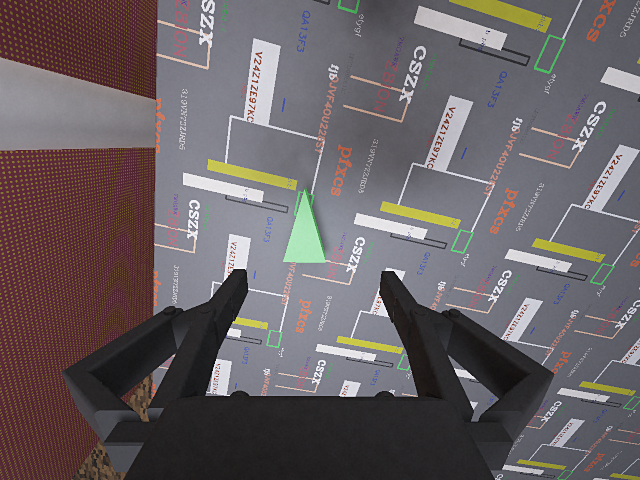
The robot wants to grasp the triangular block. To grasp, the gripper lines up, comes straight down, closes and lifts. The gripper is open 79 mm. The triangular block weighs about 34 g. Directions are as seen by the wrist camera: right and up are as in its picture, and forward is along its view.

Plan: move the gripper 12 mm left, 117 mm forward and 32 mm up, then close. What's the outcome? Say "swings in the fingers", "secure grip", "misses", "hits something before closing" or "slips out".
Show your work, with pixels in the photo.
Open fingertips: [267, 232] and [342, 233]
Their height above the table: 4 mm
Way in: clear.
The fingers overlap it by 19 mm from their tips.
Width at the pads: 32 mm
Once gripped, the pads press on it about 15° from head-on.
Weight: about 34 g
Center of mass: [304, 235], 1 mm horizontally from the middle of where it's gripped
The pads can hold that.
Answer: secure grip

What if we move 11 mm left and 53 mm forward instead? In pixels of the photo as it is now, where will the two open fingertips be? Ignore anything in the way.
[253, 269] and [351, 271]

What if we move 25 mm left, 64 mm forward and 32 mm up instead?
[239, 230] and [332, 231]
